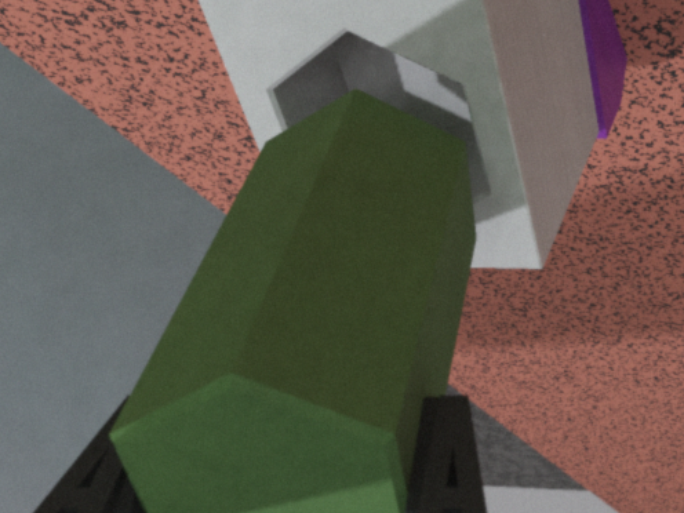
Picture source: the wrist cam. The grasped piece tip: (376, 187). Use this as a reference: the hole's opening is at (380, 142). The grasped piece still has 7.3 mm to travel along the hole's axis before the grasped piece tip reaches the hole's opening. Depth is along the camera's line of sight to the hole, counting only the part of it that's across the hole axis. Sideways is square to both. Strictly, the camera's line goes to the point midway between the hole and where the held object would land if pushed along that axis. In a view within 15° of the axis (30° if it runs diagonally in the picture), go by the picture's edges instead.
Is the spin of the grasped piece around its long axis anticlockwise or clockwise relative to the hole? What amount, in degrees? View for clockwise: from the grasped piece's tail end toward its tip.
7° clockwise
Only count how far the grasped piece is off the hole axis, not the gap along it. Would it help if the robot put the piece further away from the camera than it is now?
No
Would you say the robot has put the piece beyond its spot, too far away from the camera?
Yes
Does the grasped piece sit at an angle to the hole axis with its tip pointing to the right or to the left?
Left
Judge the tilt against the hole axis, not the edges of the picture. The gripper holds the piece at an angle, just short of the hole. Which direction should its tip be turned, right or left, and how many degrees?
Right, 7 degrees
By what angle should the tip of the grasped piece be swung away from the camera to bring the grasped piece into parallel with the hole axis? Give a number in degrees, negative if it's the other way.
-8
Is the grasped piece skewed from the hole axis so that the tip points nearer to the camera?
No
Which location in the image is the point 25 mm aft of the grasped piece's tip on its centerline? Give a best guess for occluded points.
(348, 267)
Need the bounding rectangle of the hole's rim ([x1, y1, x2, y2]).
[275, 39, 484, 231]
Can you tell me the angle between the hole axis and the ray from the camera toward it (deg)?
39
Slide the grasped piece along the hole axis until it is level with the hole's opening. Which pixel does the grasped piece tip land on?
(390, 166)
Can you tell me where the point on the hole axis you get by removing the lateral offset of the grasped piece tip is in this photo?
(365, 163)
